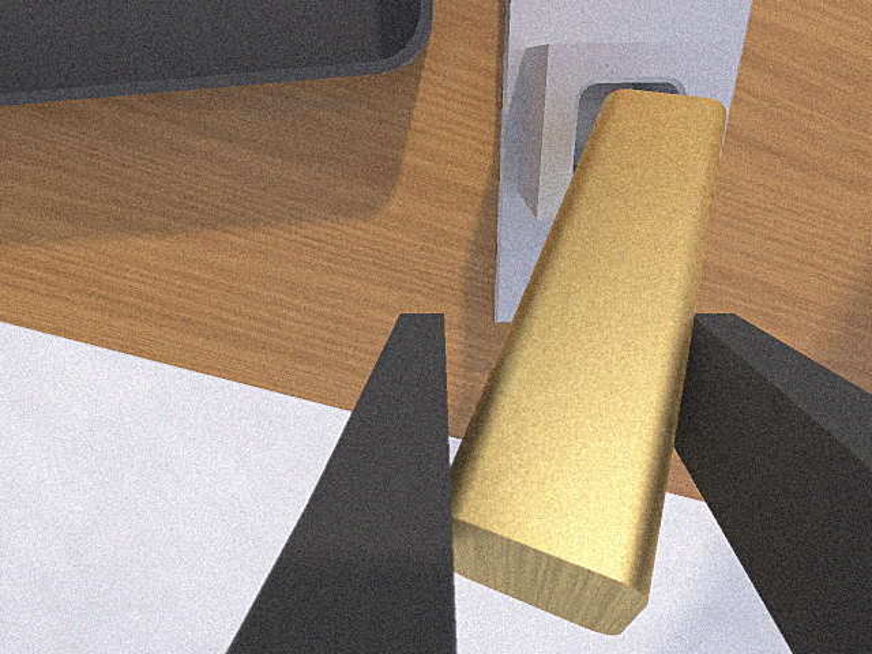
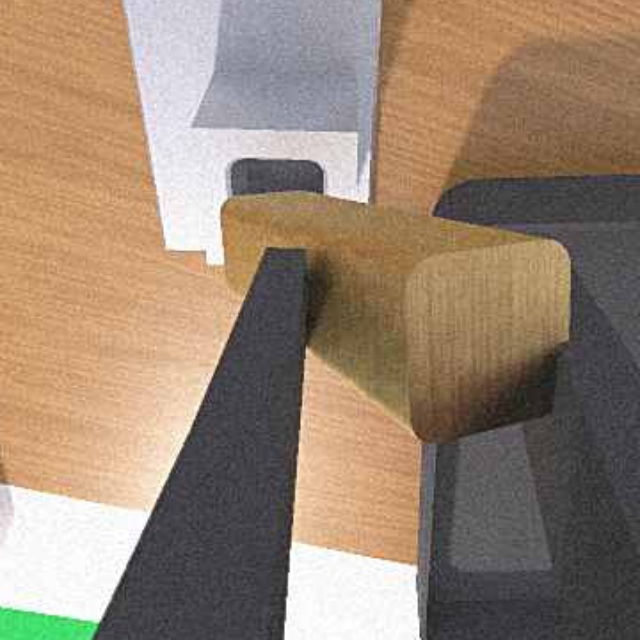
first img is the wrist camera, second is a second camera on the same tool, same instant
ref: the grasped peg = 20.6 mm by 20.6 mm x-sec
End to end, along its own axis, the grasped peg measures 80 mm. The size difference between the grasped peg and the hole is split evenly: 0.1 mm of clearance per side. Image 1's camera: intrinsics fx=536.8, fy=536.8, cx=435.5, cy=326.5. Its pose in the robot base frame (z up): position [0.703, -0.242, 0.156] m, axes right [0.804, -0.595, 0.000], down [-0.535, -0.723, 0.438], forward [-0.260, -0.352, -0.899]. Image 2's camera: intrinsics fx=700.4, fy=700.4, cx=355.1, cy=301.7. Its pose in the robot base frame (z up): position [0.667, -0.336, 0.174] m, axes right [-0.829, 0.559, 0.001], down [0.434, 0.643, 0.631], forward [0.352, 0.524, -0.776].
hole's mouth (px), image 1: (626, 136)
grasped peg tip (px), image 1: (653, 147)
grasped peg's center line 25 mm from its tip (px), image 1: (628, 233)
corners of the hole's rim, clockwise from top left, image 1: (581, 83), (684, 81), (666, 185), (572, 187)
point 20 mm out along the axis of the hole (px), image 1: (661, 150)
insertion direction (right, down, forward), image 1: [0.00, -0.44, 0.90]
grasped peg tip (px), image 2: (271, 242)
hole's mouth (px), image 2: (277, 202)
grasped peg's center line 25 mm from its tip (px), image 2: (313, 261)
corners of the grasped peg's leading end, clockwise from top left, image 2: (217, 197), (314, 189), (320, 284), (227, 297)
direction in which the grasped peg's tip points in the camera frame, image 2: [-0.40, -0.21, 0.89]
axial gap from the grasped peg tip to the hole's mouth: 16.0 mm
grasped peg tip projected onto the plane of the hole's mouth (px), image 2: (277, 202)
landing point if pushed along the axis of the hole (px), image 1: (626, 136)

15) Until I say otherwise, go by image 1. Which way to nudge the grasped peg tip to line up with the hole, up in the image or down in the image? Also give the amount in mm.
0.0 mm

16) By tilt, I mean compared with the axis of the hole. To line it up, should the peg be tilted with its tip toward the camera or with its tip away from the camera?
Tilt it 16° with its tip toward the camera.

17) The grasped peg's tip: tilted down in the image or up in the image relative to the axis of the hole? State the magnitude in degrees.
31° up

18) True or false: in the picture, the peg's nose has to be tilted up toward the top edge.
False
